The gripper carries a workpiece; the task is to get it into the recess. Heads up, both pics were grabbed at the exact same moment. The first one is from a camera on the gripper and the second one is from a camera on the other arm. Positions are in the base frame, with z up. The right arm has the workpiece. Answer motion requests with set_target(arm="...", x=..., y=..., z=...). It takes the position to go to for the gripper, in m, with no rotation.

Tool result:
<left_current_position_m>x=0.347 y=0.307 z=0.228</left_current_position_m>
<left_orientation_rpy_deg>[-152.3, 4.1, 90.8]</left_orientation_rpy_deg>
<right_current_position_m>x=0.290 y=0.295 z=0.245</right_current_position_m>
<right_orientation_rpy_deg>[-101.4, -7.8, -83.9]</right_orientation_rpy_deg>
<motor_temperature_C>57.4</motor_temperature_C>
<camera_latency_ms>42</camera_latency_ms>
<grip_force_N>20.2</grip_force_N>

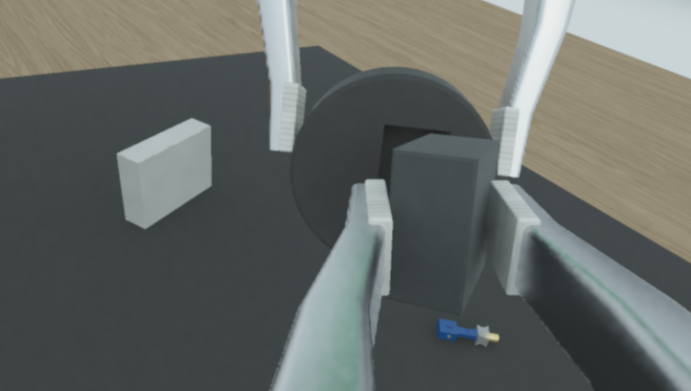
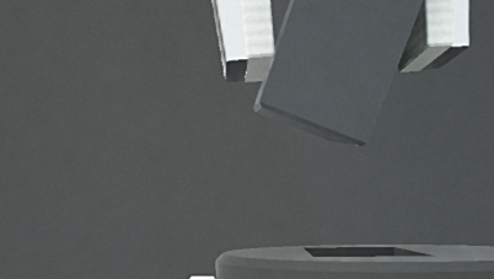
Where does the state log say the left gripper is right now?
x=0.347 y=0.307 z=0.228
